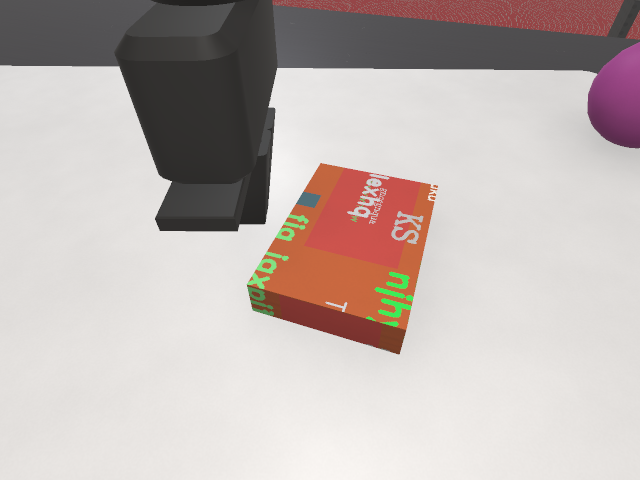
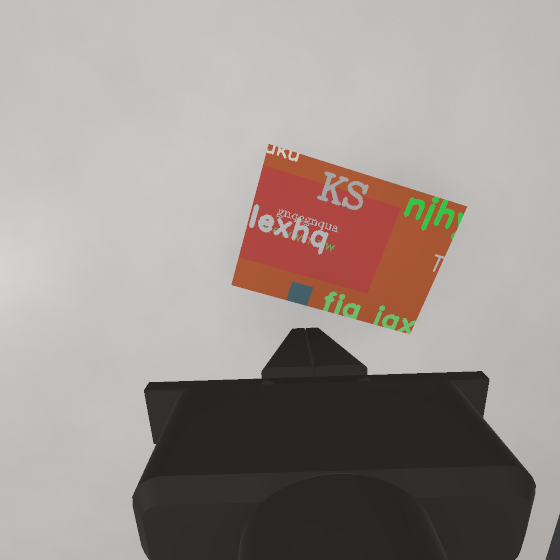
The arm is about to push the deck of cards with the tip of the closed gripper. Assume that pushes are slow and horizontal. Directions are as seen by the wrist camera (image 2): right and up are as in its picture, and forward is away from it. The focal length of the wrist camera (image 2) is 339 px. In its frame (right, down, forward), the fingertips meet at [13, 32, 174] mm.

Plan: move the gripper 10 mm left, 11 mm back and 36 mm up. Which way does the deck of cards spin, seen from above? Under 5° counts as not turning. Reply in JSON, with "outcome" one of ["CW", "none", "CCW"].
{"outcome": "CW"}

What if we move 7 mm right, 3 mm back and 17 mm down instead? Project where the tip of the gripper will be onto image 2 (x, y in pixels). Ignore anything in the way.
[319, 378]

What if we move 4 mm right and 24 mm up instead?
[313, 296]
